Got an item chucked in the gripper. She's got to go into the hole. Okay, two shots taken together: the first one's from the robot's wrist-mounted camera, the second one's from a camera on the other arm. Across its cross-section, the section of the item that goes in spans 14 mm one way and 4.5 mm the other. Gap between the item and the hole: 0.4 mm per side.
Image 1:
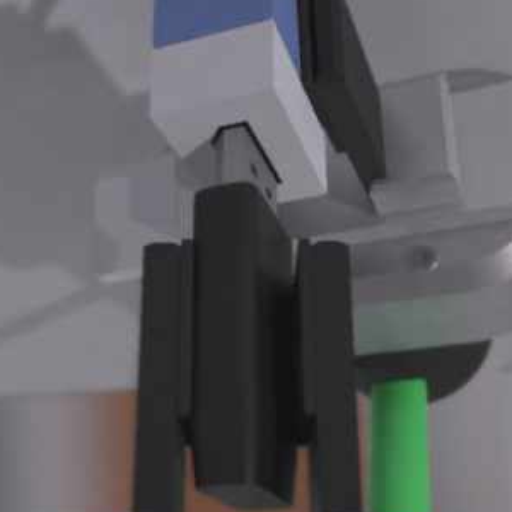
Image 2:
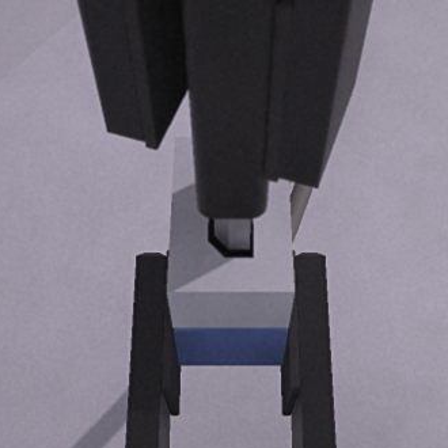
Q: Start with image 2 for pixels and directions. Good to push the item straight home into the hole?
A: Yes. It's lined up and straight, so slide it straight in.
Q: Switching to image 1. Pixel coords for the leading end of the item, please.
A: (245, 157)
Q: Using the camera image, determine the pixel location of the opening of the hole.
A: (244, 158)
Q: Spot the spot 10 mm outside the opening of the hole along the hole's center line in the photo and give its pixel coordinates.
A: (245, 224)
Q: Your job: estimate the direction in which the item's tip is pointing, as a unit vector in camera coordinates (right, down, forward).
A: [0.01, -0.93, 0.36]
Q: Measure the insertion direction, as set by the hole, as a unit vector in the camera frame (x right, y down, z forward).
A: [0.01, -0.93, 0.36]
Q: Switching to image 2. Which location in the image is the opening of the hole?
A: (230, 209)
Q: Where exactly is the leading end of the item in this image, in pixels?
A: (231, 206)
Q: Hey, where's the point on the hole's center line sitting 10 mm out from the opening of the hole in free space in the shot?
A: (230, 158)
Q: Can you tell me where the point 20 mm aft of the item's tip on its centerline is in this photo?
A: (232, 92)
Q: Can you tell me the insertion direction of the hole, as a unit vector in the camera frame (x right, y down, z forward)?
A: [0.00, 0.46, 0.89]
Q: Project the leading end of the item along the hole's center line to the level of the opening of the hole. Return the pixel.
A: (231, 207)
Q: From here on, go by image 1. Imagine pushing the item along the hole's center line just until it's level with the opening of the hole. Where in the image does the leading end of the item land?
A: (245, 156)
